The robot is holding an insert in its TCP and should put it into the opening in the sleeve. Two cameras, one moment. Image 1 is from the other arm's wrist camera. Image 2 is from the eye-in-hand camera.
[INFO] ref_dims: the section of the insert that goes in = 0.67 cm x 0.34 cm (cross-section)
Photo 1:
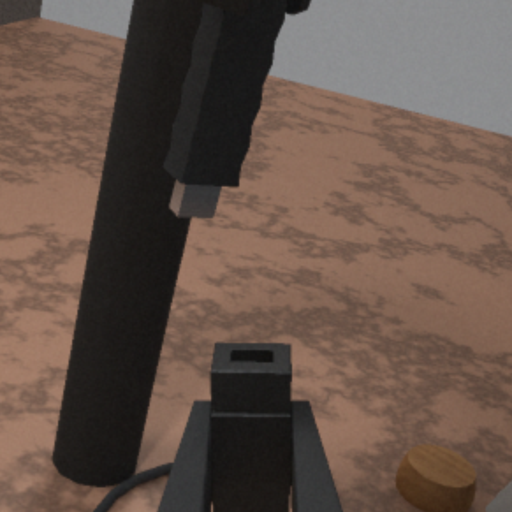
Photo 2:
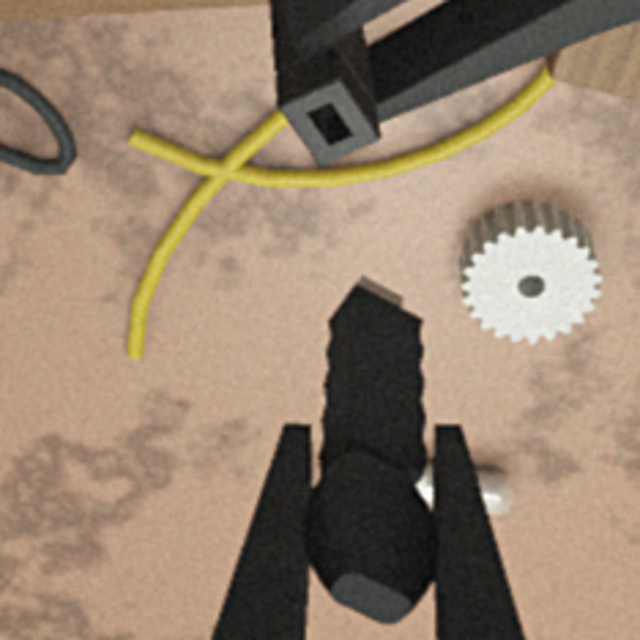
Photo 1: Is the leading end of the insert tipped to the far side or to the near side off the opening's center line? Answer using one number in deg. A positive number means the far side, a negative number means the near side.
1
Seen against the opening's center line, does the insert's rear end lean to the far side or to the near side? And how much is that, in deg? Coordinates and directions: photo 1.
Near side, 1°
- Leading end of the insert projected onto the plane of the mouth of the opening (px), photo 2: [358, 169]
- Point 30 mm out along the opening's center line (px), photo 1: [252, 192]
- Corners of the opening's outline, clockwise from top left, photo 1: [231, 349], [273, 350], [273, 362], [229, 361]
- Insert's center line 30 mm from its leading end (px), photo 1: [236, 38]
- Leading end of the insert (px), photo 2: [375, 294]
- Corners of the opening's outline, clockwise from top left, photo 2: [305, 113], [331, 101], [354, 135], [329, 146]
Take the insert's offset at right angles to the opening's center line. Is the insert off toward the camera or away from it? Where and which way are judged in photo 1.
away
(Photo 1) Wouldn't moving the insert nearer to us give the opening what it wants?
Yes
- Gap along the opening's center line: 26 mm
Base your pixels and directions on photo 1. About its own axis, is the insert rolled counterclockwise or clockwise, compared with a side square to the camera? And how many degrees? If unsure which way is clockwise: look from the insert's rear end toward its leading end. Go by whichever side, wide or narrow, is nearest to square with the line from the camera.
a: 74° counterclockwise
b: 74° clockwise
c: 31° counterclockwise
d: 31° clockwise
c
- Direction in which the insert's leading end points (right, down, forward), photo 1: [-0.26, 0.91, 0.33]
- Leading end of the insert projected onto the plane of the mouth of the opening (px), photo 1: [194, 354]
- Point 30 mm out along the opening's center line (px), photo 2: [347, 269]
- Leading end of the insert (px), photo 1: [191, 213]
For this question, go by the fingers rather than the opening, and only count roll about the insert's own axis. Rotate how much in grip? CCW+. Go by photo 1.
+32°
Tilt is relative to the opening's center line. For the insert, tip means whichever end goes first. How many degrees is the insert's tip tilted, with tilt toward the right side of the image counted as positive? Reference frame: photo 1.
-15°
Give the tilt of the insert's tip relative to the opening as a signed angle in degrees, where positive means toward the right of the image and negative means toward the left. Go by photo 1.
-15°
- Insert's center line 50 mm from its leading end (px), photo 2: [371, 550]
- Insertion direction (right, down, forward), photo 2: [-0.11, -0.62, 0.78]
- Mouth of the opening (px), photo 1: [252, 356]
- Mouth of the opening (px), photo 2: [330, 124]
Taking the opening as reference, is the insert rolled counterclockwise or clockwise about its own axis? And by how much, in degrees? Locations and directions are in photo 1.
Counterclockwise, 31°
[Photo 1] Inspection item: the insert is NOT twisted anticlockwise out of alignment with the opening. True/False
False
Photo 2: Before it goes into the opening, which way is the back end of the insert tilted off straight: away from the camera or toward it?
The back end is tilted 14° toward the camera.
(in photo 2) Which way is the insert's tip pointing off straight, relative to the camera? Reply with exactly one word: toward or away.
away
